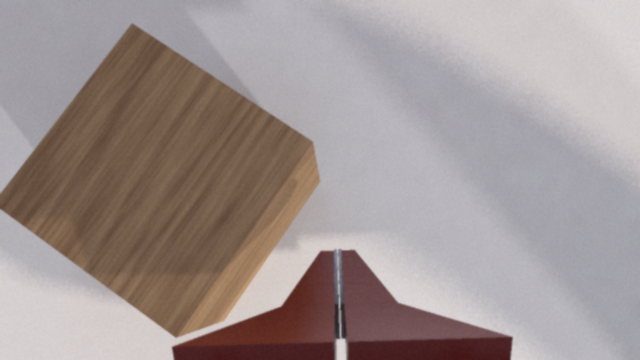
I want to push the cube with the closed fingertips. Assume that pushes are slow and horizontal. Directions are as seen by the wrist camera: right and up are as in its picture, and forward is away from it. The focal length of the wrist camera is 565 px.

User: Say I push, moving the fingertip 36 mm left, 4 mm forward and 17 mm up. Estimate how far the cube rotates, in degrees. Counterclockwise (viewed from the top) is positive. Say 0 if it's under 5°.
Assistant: 0

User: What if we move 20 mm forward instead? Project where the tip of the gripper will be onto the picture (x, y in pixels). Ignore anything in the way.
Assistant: [335, 253]

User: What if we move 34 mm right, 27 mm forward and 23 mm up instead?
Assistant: [458, 168]

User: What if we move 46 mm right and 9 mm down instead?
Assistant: [538, 305]

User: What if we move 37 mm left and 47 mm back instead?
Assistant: [102, 311]

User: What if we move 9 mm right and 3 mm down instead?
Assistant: [376, 278]

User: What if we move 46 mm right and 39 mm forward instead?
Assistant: [487, 245]

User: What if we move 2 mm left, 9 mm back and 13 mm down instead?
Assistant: [331, 332]
